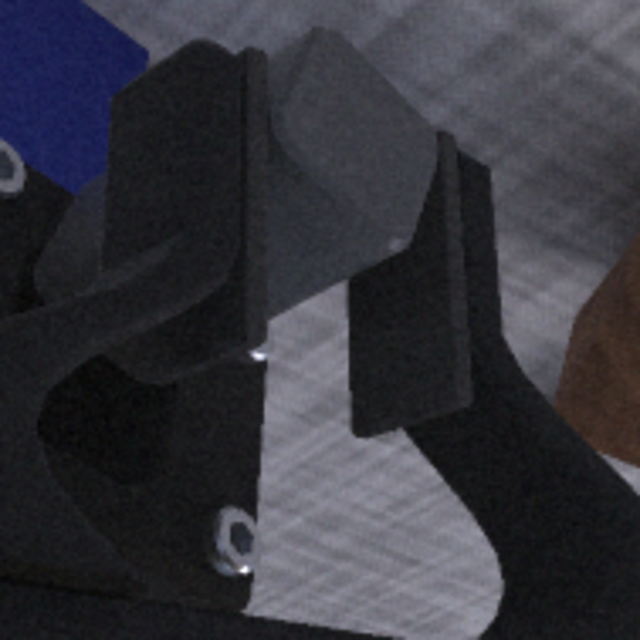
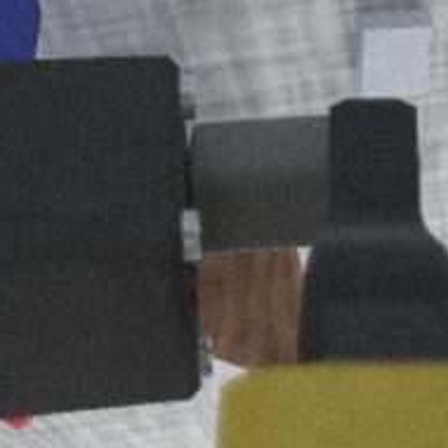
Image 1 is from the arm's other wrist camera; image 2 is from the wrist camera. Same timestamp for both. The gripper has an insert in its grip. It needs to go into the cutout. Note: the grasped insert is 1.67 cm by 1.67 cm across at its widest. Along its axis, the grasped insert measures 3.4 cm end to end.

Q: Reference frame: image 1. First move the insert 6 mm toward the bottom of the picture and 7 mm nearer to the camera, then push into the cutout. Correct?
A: No. Swing the insert's rear end 5° further from the camera, pivoting on its tip. Twist it 16° anticlockwise, as seen from its rear end. Then make that move, and slide it straight in.
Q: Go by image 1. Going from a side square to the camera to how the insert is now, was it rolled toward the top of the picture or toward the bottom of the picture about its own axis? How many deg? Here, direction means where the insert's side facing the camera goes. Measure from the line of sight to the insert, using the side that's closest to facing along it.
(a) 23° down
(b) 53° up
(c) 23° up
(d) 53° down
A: a
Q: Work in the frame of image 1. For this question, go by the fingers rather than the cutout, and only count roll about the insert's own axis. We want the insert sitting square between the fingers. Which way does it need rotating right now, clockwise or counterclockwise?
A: It needs rotating counterclockwise, by 27°.
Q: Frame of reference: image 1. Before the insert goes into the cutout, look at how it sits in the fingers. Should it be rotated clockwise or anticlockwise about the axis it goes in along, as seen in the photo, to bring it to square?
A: It should be rotated anticlockwise.
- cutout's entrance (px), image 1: (95, 366)
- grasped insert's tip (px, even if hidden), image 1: (117, 282)
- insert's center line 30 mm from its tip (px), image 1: (328, 153)
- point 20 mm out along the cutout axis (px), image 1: (249, 287)
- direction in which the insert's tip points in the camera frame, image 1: [-0.67, 0.43, 0.61]
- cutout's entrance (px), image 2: (190, 237)
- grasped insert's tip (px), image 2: (196, 188)
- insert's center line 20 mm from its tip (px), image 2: (322, 179)
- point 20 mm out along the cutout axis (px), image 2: (322, 228)
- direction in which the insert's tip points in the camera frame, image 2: [-1.00, 0.07, -0.06]
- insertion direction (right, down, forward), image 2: [-0.99, 0.06, -0.16]
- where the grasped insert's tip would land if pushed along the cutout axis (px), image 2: (189, 188)
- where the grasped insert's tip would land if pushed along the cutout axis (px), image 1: (109, 286)
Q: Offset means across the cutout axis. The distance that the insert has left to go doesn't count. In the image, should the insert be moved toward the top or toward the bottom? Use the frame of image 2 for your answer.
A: Bottom
